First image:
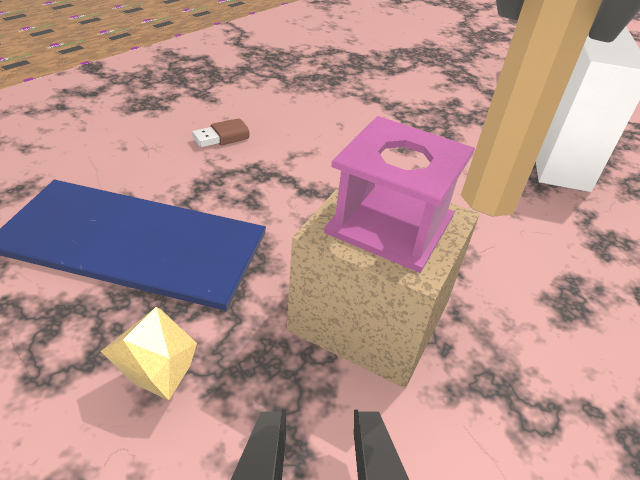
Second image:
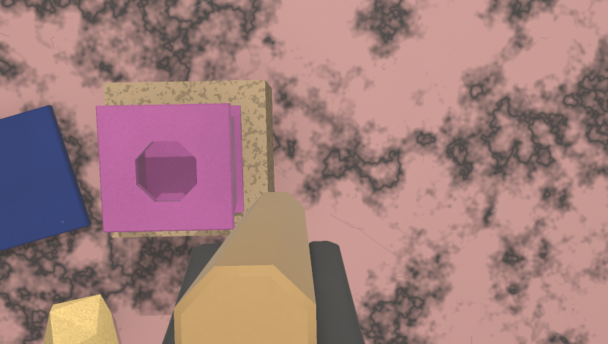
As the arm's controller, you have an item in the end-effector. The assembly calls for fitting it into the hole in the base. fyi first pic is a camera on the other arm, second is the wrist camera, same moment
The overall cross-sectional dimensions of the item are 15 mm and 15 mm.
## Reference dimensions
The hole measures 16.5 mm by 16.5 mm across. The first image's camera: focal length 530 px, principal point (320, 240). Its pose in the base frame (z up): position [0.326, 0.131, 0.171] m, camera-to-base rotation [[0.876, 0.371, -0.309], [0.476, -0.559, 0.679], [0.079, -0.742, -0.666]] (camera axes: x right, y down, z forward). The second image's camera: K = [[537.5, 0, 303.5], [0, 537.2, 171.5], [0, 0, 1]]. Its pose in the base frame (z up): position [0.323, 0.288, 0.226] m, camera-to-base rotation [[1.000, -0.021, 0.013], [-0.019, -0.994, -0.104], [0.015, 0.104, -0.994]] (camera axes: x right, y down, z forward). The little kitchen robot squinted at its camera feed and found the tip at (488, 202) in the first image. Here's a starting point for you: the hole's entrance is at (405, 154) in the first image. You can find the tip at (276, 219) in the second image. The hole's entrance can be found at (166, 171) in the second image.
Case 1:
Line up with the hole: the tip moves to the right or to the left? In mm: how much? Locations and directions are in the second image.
30.0 mm left
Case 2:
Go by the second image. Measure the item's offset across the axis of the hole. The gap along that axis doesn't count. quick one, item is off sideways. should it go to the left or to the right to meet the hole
to the left
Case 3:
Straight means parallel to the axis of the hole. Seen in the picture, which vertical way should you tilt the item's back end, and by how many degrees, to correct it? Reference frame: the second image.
Down, 3°
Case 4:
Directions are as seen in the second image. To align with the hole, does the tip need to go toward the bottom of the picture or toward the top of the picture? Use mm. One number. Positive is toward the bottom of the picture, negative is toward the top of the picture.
-12.7
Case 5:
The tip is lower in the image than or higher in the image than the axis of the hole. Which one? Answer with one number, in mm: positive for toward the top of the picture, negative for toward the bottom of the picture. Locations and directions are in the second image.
-12.7
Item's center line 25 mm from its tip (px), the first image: (518, 121)
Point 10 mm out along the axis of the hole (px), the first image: (412, 126)
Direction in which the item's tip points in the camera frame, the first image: [-0.10, 0.77, 0.63]
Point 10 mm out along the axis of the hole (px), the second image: (156, 175)
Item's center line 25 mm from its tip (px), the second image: (272, 234)
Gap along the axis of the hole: 2.6 mm
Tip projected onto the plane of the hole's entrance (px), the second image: (277, 217)
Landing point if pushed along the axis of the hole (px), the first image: (485, 209)
